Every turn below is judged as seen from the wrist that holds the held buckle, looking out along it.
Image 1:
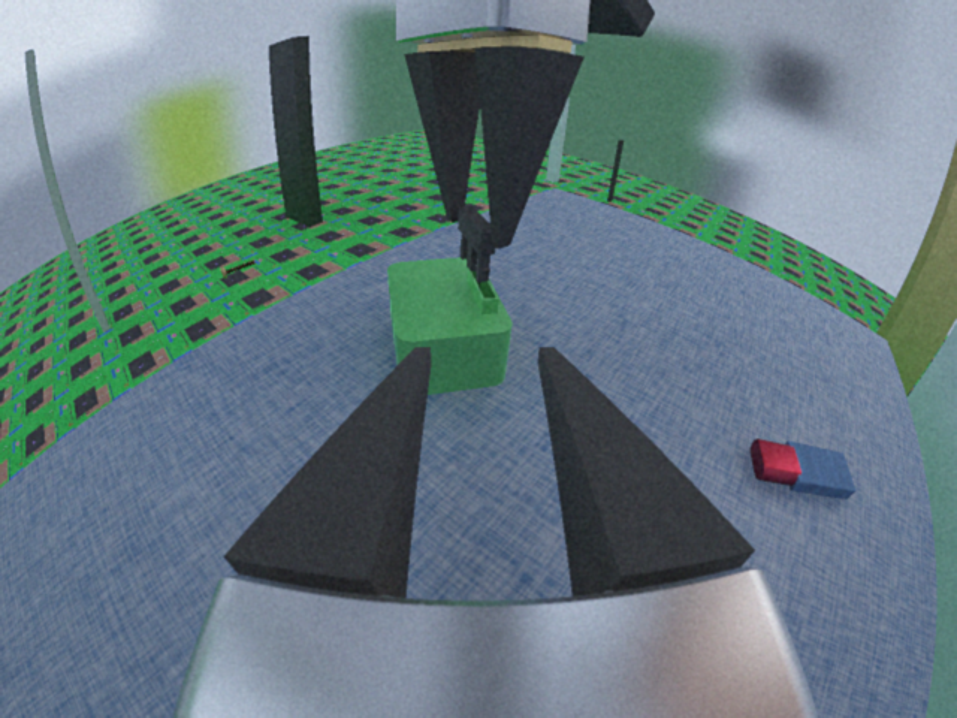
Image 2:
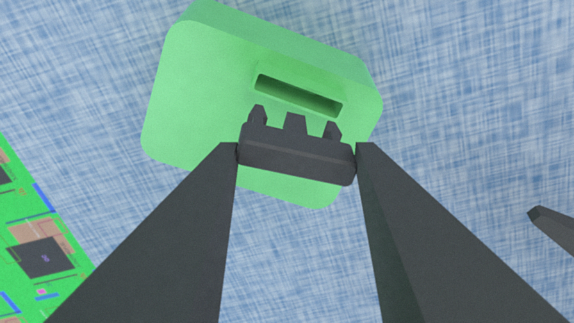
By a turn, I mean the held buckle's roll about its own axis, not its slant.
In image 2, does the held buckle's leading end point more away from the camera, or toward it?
Away

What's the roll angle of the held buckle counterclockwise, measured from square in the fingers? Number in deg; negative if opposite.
-15
